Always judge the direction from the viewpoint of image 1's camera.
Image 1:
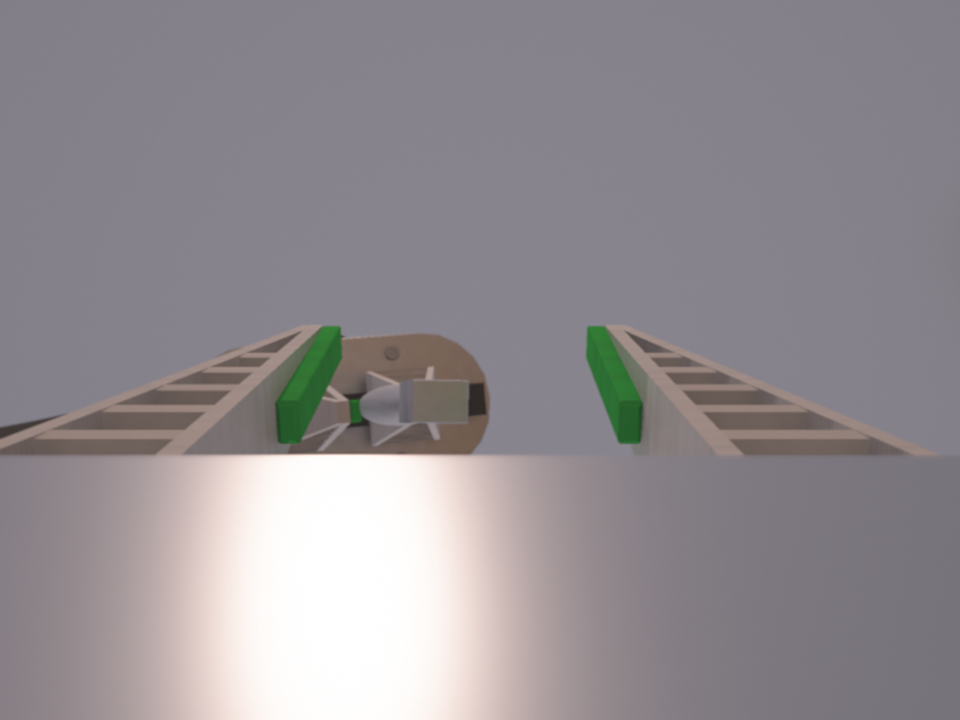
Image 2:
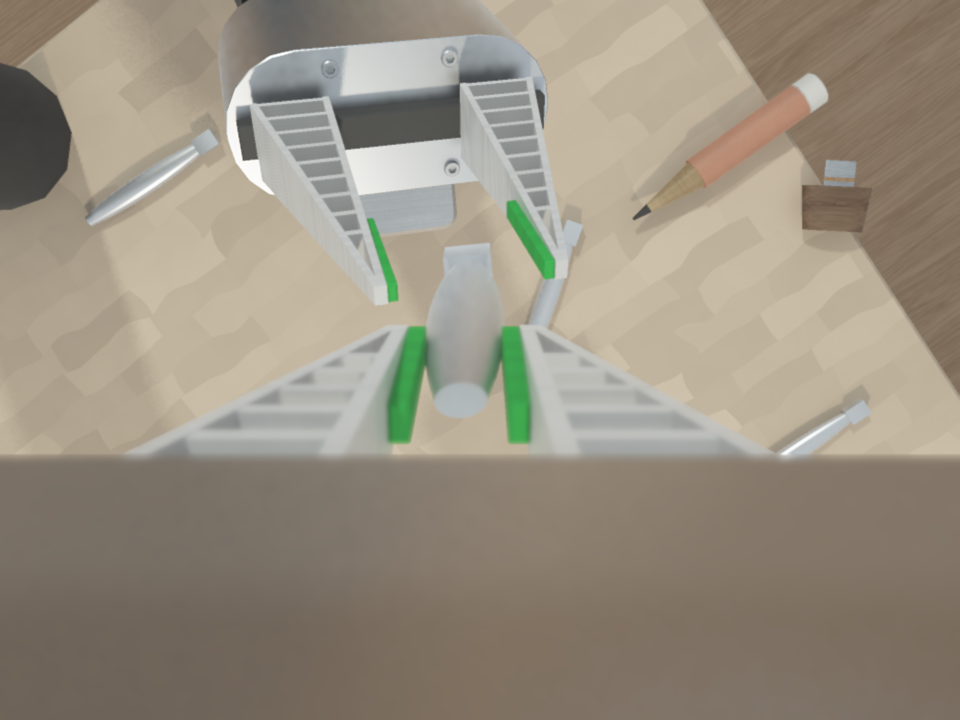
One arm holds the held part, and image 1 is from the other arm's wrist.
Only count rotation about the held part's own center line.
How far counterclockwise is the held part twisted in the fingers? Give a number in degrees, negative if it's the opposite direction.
-6
